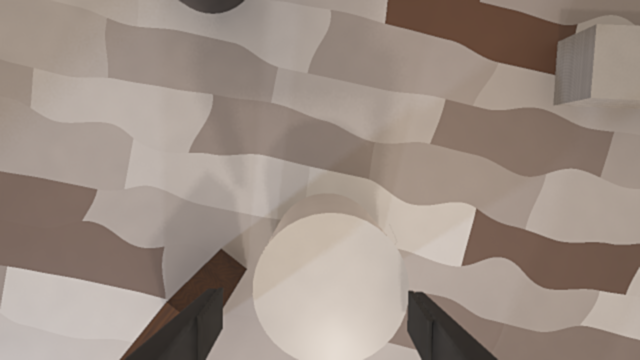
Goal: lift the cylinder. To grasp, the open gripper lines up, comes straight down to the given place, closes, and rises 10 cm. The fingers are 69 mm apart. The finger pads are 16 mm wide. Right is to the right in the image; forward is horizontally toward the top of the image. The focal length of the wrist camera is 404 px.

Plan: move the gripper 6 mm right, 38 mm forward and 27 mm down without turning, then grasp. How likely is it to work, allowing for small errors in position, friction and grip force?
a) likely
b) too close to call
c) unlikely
c

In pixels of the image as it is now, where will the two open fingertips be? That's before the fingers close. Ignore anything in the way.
[250, 199] and [408, 202]

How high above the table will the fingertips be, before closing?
59 mm

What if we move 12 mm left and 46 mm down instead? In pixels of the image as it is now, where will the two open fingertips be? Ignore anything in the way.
[220, 272] and [362, 274]

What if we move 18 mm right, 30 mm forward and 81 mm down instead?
[287, 202] and [408, 204]

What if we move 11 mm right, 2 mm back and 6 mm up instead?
[251, 318] and [442, 321]

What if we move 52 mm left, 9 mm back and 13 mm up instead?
[62, 348] and [263, 351]

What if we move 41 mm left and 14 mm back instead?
[114, 344] and [298, 346]

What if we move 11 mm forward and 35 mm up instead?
[194, 316] and [434, 319]

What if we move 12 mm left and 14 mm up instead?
[179, 323] and [381, 326]
